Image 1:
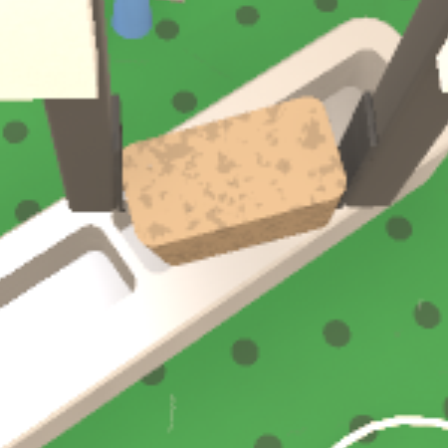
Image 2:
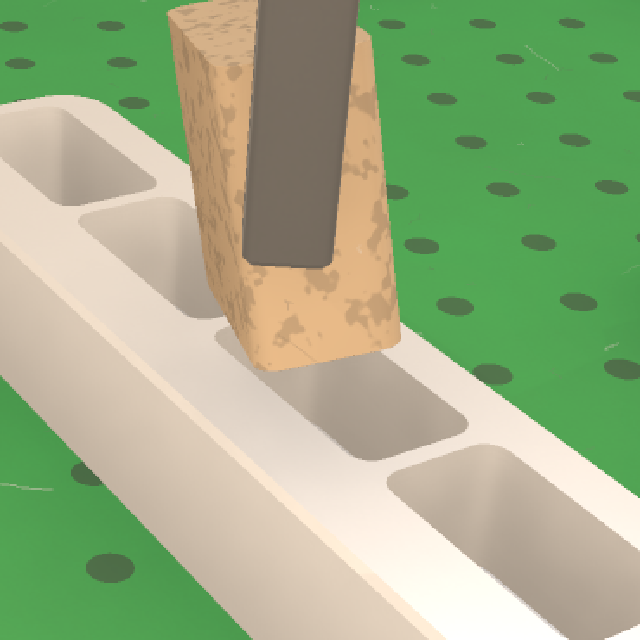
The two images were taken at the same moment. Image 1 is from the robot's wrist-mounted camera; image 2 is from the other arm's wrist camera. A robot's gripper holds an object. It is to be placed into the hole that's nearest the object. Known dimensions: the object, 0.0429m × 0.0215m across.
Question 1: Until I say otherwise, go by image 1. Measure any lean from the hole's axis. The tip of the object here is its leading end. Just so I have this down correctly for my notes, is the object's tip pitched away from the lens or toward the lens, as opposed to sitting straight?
Away
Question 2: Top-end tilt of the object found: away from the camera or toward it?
The top end is tilted 13° toward the camera.
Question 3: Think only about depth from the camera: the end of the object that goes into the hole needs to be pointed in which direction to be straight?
Toward the camera
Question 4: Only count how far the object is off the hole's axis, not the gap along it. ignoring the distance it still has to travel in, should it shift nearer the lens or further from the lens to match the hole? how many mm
further from the lens, 6 mm
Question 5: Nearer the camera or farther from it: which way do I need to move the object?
Farther from it.
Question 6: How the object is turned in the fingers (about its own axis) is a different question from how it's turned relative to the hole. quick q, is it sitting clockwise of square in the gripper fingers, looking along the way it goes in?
no
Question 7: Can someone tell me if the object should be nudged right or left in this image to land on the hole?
It should be nudged left.
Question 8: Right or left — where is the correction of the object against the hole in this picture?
Left
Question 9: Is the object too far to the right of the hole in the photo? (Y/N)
Y
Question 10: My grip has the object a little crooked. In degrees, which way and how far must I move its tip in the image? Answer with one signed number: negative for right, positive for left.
5°
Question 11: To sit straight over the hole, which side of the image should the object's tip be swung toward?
Left
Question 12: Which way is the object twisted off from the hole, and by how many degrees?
Clockwise, 21°
